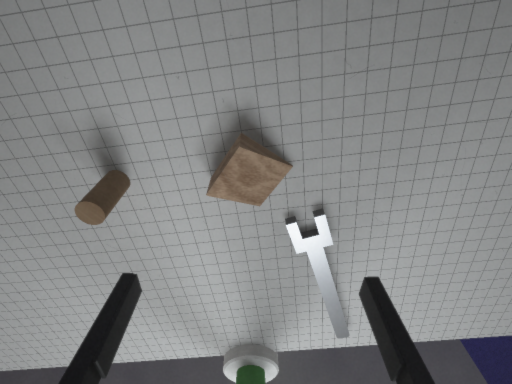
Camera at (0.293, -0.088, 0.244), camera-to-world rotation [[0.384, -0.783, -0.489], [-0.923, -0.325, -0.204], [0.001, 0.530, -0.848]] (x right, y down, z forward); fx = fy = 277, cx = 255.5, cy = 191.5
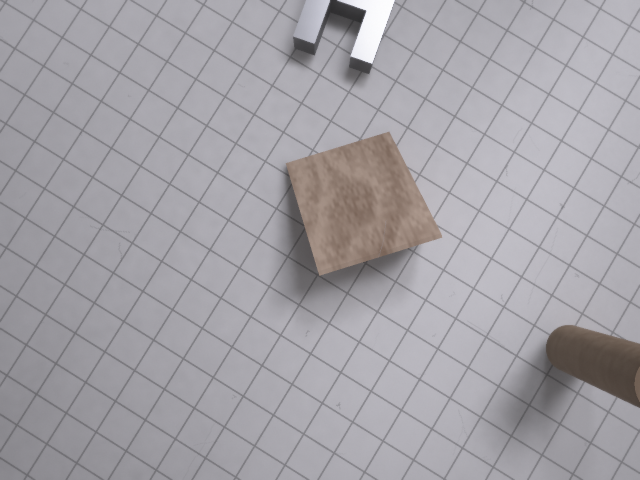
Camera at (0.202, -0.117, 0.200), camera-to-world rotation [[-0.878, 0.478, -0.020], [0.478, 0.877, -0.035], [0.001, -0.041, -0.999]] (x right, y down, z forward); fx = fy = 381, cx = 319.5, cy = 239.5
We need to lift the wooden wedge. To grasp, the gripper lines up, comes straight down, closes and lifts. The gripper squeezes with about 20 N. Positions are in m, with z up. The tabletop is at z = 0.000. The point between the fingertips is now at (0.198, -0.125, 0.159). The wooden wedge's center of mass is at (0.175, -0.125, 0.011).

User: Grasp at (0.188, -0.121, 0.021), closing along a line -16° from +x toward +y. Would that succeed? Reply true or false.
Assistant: true
